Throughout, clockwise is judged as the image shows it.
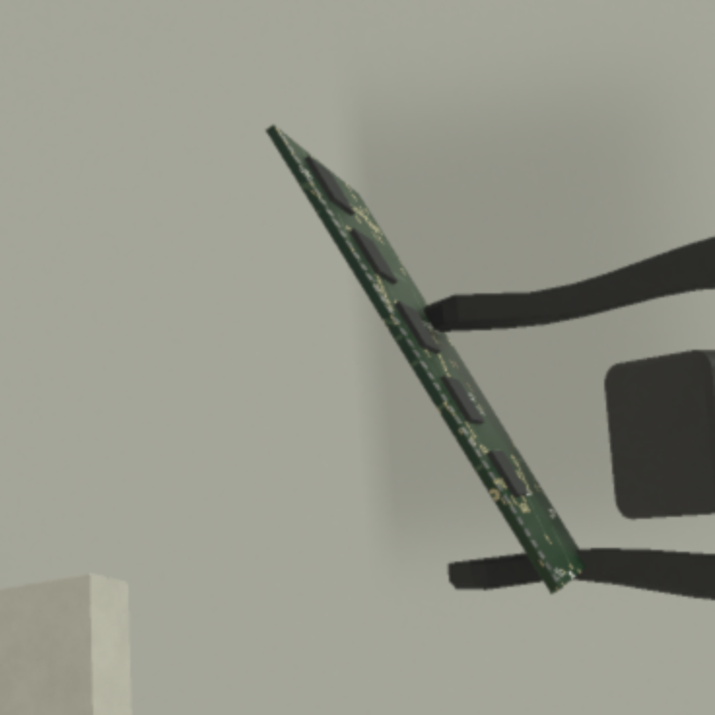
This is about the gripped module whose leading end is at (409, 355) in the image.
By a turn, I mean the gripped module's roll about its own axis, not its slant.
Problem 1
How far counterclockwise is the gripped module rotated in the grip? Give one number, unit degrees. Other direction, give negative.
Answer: +26
